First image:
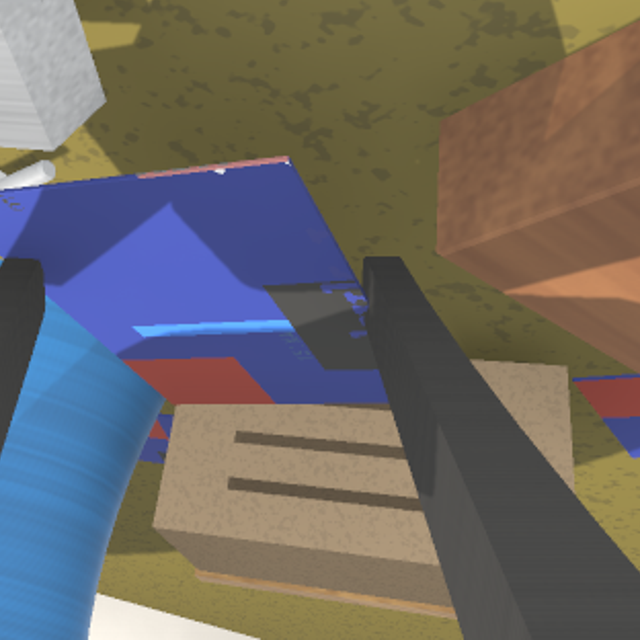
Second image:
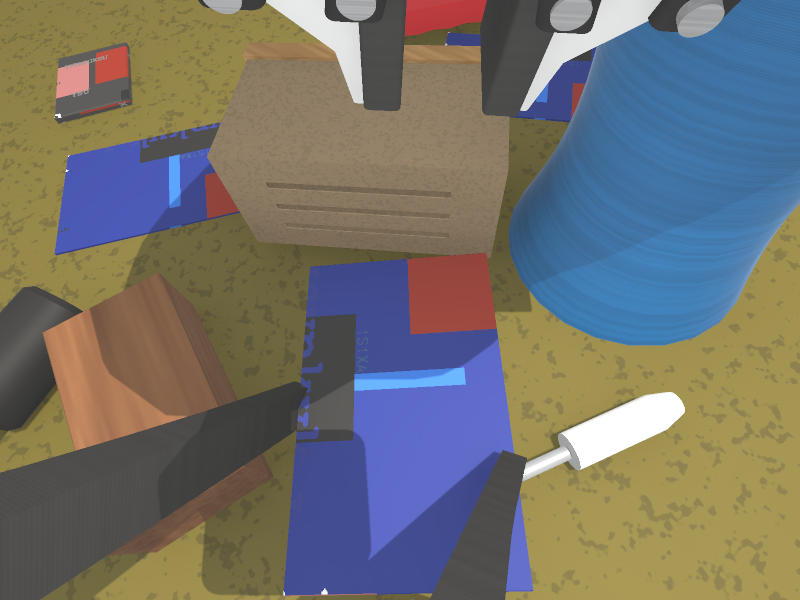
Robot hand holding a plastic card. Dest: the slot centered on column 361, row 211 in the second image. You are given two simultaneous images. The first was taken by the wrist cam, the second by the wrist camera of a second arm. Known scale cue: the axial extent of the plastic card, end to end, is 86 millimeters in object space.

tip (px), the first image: [291, 402]
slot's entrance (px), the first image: [361, 448]
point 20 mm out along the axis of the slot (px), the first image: [351, 415]
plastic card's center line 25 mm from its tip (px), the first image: [250, 354]
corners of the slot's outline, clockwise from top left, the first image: [236, 430], [498, 455], [498, 468], [234, 441]
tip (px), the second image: [397, 260]
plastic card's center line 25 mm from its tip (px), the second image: [398, 335]
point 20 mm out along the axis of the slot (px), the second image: [350, 265]
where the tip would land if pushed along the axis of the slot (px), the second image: [402, 220]
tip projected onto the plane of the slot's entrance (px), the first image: [302, 426]

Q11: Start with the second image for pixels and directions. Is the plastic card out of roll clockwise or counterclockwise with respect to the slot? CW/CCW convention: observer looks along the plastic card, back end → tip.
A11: counterclockwise

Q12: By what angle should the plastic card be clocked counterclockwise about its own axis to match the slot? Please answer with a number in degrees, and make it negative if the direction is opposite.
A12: -2.2

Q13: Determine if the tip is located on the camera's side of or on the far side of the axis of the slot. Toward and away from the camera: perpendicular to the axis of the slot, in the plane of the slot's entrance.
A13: far side

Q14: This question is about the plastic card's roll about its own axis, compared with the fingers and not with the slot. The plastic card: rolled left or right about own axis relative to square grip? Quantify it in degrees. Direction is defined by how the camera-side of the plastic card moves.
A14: 8.0 deg right

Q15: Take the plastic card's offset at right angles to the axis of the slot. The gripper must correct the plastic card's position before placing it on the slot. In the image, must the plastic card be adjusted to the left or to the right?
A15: To the left

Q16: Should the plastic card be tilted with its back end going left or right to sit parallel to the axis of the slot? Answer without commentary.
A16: left

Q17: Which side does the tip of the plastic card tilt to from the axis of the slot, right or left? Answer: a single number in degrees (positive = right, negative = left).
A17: -8.2

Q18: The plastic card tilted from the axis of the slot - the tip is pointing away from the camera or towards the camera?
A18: away

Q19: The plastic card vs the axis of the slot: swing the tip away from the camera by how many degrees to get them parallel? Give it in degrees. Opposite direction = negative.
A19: -3.2

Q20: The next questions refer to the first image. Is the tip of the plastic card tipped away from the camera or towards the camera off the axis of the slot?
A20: towards

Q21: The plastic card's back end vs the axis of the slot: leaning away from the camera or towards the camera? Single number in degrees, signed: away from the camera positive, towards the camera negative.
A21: 2.4
